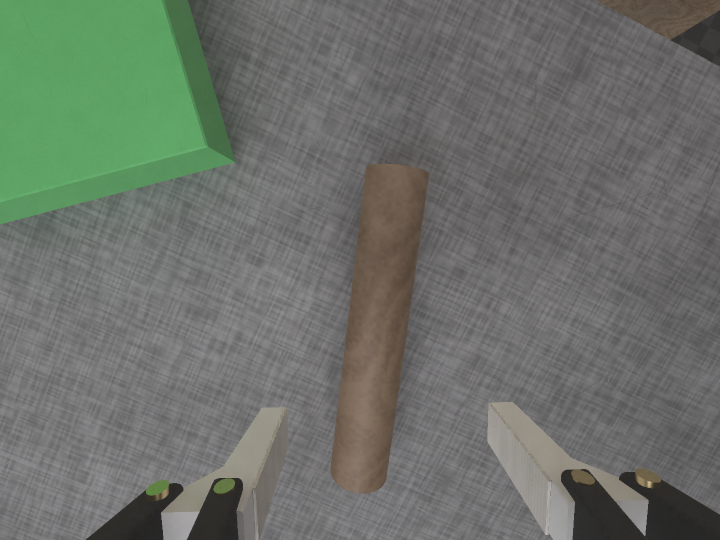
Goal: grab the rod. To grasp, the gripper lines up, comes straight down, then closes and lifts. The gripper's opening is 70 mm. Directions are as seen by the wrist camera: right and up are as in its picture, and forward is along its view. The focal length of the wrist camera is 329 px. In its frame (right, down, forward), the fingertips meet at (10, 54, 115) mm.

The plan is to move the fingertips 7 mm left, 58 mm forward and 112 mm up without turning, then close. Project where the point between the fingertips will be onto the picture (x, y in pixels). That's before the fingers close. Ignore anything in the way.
(366, 159)

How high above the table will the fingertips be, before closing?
8 mm

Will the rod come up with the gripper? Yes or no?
No
